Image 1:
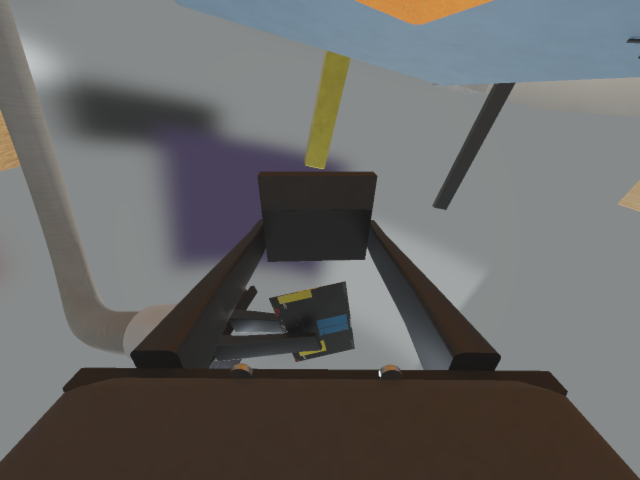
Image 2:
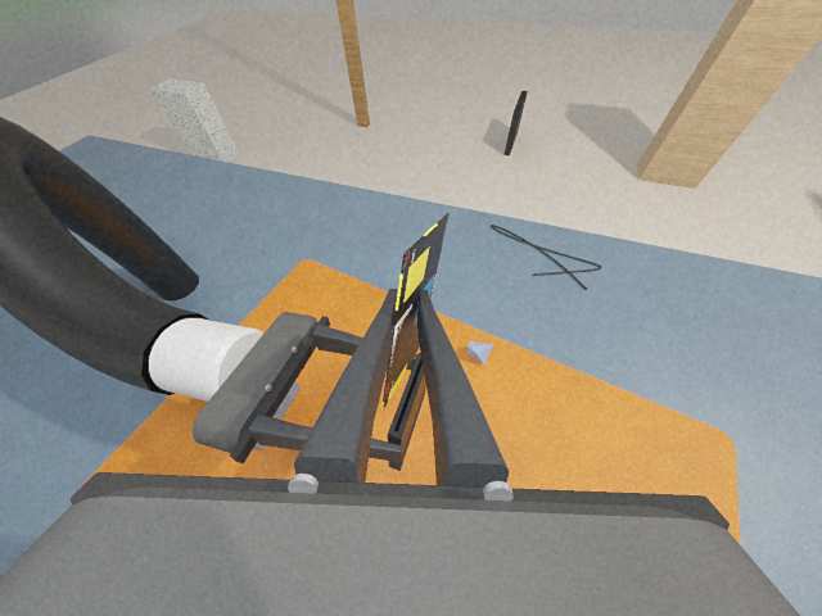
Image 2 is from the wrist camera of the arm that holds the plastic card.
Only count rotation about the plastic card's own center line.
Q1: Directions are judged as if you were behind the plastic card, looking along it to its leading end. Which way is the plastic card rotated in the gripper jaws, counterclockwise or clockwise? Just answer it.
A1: clockwise

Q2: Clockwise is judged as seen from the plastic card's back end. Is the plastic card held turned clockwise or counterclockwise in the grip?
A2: clockwise

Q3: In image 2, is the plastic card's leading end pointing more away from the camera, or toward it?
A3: away

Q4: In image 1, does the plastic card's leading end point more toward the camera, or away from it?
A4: toward
